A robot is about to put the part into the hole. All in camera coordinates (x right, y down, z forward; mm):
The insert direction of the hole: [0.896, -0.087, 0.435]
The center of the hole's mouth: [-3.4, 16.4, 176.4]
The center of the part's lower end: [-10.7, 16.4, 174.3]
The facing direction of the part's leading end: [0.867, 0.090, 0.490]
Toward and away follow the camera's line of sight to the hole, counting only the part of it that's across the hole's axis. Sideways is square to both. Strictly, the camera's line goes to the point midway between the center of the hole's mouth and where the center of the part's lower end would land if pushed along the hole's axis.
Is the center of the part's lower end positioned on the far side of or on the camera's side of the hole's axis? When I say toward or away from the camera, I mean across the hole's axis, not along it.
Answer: Far side
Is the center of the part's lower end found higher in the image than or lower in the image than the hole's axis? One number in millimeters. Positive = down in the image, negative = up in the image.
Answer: -0.9
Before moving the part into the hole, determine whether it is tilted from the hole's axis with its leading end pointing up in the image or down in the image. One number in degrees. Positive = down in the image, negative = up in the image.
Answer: 10
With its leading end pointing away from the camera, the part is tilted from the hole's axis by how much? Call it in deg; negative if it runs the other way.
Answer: 5
